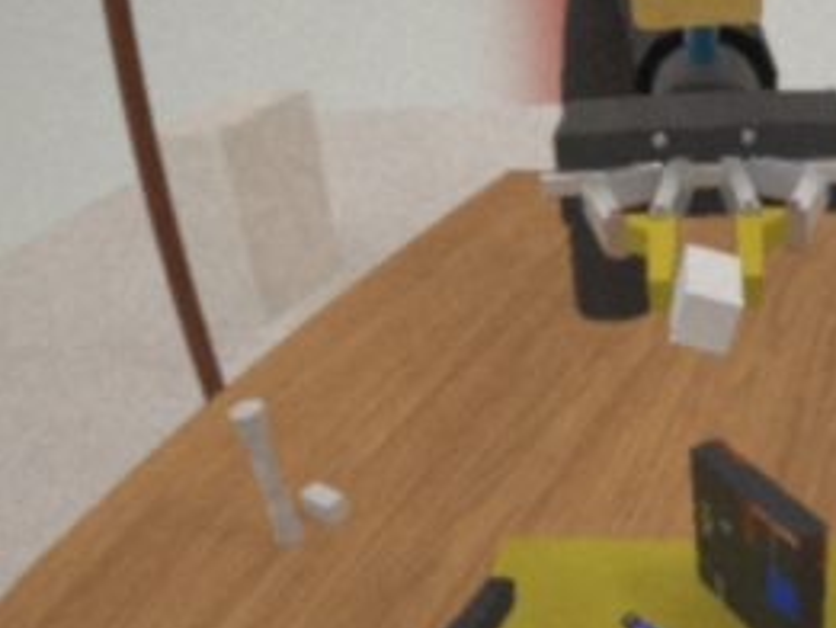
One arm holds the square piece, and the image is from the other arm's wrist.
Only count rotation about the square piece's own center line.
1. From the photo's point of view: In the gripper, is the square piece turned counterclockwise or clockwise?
Clockwise
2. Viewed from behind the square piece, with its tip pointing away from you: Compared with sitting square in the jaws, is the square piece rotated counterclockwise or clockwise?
Counterclockwise
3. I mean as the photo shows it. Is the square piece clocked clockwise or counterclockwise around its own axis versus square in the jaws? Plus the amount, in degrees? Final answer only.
20° clockwise
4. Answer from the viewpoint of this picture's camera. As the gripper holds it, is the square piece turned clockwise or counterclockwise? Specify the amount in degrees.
20° clockwise
